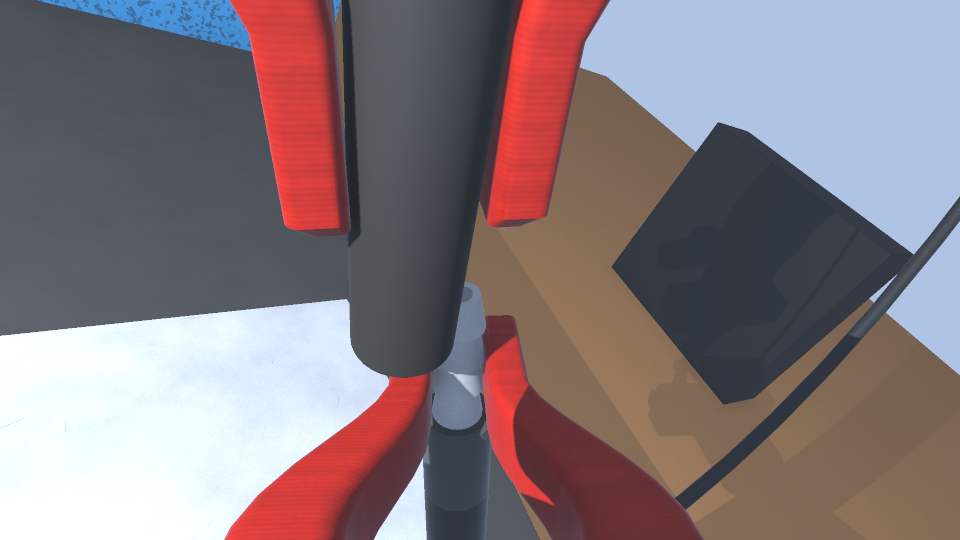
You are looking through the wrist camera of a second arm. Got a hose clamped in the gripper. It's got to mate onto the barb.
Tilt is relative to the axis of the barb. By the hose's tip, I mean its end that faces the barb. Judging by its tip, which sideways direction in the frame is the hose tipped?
Left
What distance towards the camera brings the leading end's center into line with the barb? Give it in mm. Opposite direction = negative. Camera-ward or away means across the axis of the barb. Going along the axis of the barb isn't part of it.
-10.5
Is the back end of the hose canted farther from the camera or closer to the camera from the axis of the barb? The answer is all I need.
Closer
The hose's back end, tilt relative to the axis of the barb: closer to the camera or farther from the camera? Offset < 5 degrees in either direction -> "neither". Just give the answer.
Closer
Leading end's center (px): (402, 336)
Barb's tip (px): (458, 293)
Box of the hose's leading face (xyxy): [350, 299, 453, 379]
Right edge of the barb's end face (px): (480, 293)
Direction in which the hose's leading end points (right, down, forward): [-0.14, 0.73, 0.67]
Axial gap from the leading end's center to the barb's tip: 1.3 mm
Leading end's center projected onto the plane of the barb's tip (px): (403, 344)
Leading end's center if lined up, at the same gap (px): (458, 286)
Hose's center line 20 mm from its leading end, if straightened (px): (393, 189)
